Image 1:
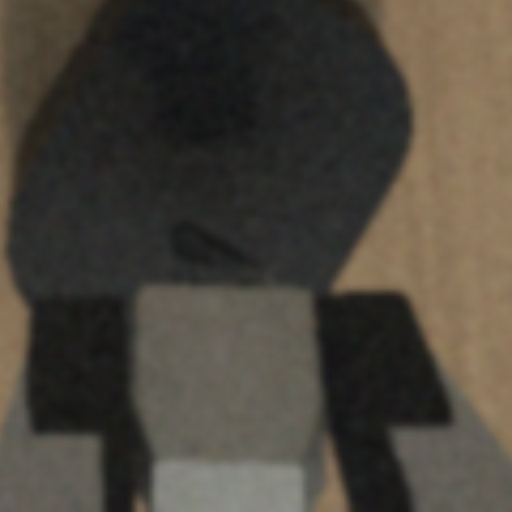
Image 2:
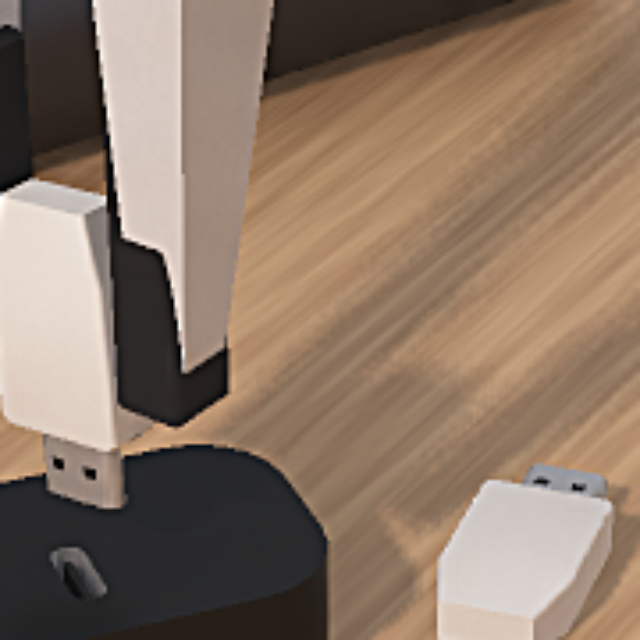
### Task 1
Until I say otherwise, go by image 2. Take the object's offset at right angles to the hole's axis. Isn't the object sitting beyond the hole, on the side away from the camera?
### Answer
Yes
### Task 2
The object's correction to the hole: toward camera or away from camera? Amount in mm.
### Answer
Toward camera, 1 mm.
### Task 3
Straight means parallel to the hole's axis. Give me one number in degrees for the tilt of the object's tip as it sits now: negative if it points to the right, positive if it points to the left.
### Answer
-1.9°
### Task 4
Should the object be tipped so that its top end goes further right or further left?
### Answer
right
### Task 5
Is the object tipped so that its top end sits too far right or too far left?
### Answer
left
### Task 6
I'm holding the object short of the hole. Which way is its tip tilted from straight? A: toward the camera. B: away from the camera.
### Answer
A
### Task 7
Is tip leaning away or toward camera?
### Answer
toward
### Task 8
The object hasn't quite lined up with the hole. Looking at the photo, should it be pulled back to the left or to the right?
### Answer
It should be pulled back to the left.
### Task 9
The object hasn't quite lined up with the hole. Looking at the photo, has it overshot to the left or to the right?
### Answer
It has overshot to the right.
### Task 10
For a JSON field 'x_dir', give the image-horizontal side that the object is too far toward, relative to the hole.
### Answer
right
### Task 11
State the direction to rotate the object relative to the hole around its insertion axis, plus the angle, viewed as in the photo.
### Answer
clockwise, 31.6°
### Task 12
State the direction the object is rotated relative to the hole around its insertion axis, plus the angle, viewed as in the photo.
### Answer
counterclockwise, 31.6°
